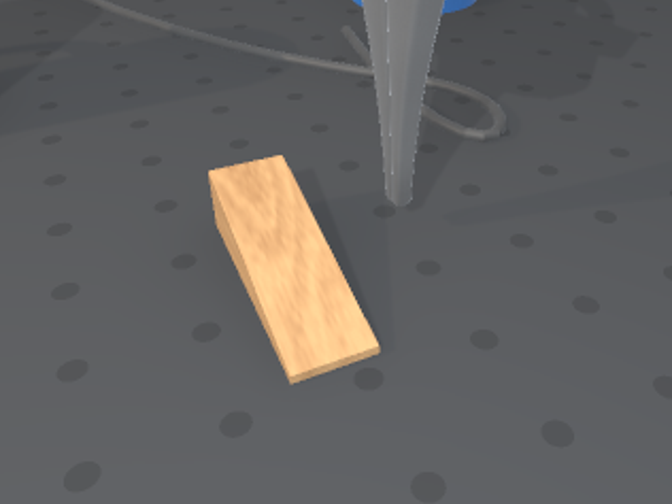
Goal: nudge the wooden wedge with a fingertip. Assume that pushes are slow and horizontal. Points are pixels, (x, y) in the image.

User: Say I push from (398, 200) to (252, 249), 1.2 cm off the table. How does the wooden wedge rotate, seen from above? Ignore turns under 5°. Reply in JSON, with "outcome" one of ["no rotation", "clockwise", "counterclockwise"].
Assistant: {"outcome": "clockwise"}
